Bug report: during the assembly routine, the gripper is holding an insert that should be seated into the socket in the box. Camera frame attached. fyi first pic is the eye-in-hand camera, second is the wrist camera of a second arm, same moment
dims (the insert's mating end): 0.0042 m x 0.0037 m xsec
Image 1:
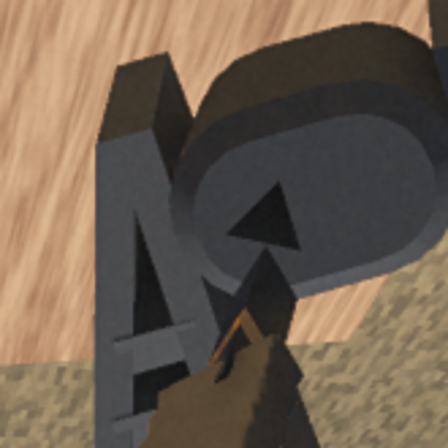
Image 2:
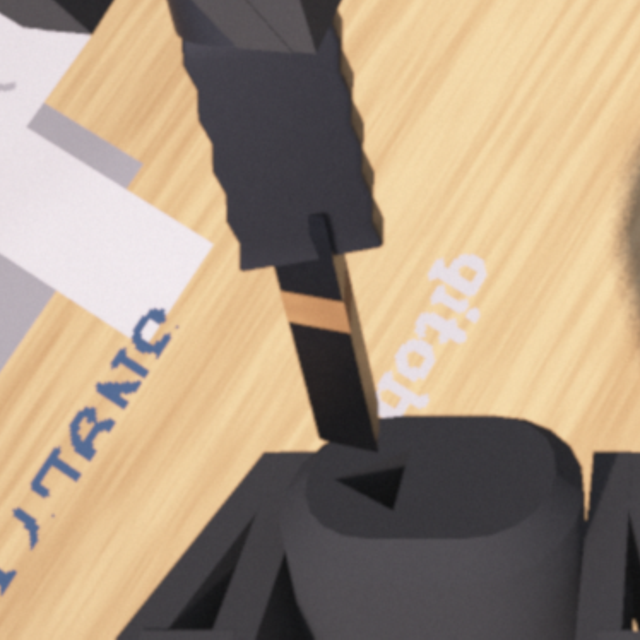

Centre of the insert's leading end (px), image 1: (265, 279)
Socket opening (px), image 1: (268, 222)
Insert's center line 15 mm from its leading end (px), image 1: (230, 388)
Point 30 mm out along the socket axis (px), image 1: (221, 432)
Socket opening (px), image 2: (379, 479)
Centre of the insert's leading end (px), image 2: (359, 432)
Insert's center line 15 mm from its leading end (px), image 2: (312, 238)
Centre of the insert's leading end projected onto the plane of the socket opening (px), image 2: (370, 499)
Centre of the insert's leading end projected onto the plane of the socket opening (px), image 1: (273, 245)
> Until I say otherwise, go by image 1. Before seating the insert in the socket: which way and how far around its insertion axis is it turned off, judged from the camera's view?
counterclockwise 13°
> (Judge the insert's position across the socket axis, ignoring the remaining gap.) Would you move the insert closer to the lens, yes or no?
Yes
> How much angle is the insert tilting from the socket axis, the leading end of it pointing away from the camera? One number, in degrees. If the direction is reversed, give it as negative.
-2
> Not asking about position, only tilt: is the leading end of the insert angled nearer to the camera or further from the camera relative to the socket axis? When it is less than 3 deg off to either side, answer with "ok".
ok
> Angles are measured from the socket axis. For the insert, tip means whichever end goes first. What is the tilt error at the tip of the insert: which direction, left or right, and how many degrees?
Right, 3°
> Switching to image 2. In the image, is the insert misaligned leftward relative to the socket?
Yes
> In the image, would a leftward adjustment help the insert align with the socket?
No
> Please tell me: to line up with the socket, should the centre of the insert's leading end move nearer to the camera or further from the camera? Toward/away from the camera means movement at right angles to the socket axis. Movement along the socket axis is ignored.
Further
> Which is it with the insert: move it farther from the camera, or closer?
Move it farther from the camera, 2 mm.
